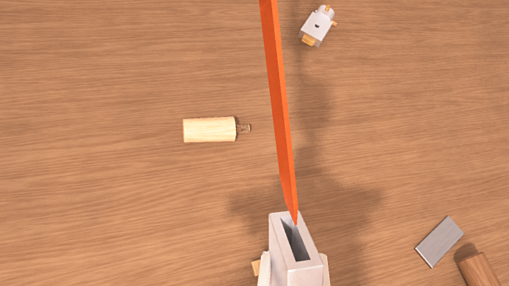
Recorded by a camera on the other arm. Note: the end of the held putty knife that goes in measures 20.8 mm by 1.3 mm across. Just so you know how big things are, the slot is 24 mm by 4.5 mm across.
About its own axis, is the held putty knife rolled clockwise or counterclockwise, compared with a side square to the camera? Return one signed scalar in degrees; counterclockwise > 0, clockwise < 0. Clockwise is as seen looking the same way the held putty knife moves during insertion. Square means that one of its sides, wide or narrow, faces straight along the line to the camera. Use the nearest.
9
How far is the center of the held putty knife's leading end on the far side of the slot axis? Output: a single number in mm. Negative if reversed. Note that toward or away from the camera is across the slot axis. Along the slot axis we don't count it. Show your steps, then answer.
Tip at (290, 212), slot at (293, 236)
Gap along the axis ≈ 10.2 mm
Pushed straight in, it lands at (290, 240)
Its miss has a component of 4.0 px toward the camera
Scale that way ≈ 1.93 px/mm
Offset = 4.0 / 1.93 = 2.1 mm
Answer: -2.1
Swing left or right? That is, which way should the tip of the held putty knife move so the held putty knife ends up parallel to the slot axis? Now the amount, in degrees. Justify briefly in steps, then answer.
Tip at (290, 212)
50 mm back along its center line: (271, 45)
If it were straight, that would be at (293, 45)
The difference has a component of 21.5 px left
At about 3.93 px/mm, that's 21.5 / 3.93 = 5.5 mm
Its back end leans asin(5.5 / 50) = 6° that way, so its tip points right
Answer: 6 deg left
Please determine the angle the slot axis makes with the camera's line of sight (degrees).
54
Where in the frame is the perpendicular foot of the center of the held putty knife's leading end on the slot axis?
(294, 209)
